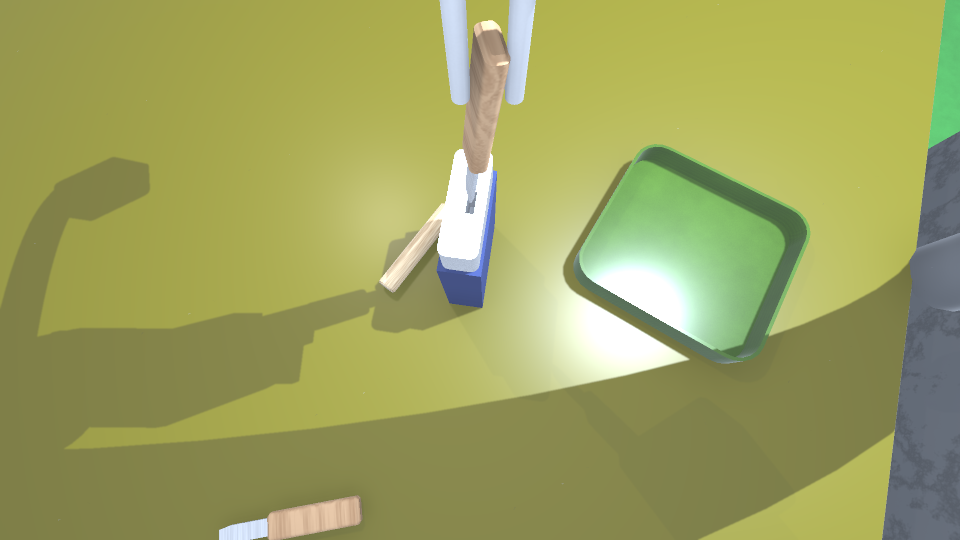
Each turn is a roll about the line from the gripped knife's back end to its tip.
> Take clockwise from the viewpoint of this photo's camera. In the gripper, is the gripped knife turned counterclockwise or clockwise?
Counterclockwise
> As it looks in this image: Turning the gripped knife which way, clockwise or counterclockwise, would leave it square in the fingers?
Clockwise
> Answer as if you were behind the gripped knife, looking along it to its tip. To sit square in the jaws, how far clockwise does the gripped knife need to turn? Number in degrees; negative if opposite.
15
